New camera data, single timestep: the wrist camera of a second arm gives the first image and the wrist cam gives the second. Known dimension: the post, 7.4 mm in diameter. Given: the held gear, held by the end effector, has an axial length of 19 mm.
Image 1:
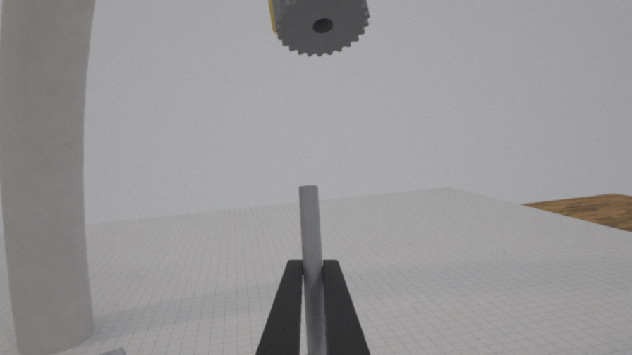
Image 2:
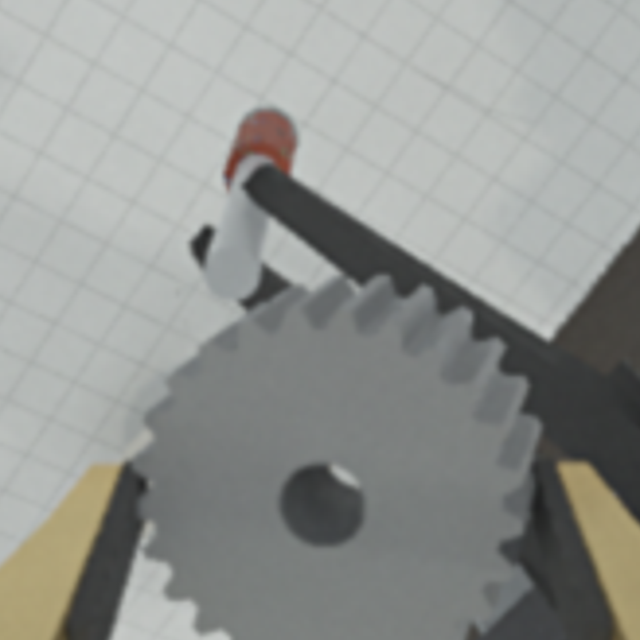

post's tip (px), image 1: [308, 186]
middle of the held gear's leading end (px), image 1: [322, 26]
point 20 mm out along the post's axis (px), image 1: [305, 136]
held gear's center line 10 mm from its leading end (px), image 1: [319, 5]
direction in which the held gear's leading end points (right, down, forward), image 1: [0.13, 0.91, -0.39]
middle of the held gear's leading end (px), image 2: [363, 449]
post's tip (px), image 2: [231, 273]
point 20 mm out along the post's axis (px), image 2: [220, 314]
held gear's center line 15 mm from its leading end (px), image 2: [330, 493]
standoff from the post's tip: 57.6 mm
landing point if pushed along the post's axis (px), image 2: [357, 298]
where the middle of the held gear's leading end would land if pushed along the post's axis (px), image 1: [333, 178]

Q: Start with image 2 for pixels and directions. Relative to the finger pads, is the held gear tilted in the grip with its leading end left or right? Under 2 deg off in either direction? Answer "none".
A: right

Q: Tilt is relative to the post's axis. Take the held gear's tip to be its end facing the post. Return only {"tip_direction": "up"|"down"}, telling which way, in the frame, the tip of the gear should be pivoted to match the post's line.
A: {"tip_direction": "up"}

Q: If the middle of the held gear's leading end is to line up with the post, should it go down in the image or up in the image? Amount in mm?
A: up, 3.3 mm

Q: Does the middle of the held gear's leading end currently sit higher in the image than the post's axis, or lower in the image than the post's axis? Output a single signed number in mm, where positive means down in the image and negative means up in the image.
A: 3.3

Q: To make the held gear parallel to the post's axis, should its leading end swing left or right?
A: left

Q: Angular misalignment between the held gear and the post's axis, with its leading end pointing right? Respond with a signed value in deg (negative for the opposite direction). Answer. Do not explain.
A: 12

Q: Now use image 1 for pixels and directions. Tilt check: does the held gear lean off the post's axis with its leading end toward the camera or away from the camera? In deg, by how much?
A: toward, 12 deg

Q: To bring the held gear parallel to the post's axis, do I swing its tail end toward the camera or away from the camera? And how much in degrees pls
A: toward, 12 deg
